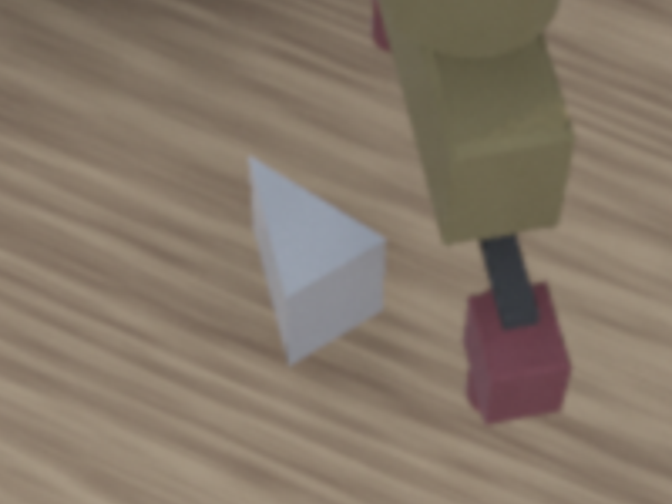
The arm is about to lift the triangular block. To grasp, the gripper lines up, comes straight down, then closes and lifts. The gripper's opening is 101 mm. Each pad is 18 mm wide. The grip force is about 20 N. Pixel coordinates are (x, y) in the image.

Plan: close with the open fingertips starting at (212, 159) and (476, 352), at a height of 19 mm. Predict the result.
It's held firmly, and lifts cleanly.
